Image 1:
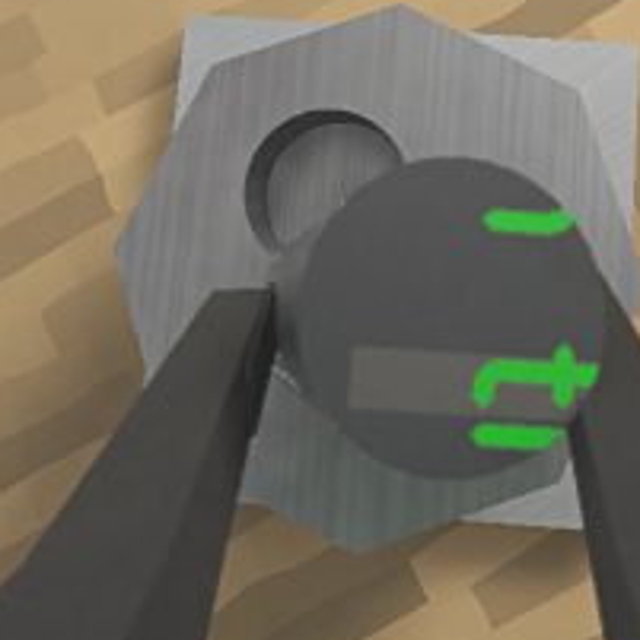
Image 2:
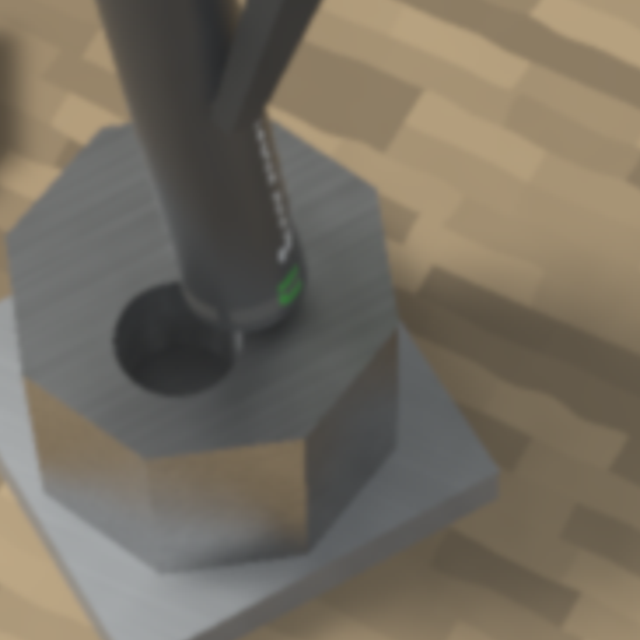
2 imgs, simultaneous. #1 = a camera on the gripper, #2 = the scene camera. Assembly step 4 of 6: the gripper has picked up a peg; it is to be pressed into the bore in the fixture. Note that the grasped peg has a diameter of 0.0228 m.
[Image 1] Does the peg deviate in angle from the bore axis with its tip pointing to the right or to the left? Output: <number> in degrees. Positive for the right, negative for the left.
-9

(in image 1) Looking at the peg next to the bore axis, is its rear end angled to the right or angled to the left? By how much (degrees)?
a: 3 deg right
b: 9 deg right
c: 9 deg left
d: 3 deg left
b

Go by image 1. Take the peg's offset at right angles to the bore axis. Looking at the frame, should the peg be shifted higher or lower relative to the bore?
Higher

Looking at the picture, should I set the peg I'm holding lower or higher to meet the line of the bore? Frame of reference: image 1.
higher

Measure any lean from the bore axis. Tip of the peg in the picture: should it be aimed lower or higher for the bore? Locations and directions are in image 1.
higher

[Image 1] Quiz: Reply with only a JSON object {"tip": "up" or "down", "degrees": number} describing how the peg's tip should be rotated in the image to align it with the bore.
{"tip": "up", "degrees": 3}
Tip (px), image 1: x=338, y=313
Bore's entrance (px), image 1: x=326, y=191
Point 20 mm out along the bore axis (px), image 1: x=313, y=186
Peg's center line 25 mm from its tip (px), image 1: x=356, y=313
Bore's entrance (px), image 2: x=176, y=339
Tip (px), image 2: x=245, y=279
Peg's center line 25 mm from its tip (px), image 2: x=222, y=198
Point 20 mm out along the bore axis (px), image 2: x=171, y=286
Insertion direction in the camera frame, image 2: [0.03, 0.39, 0.92]
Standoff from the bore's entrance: 2.1 mm
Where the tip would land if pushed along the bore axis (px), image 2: x=245, y=284
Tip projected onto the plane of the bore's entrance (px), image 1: x=339, y=313
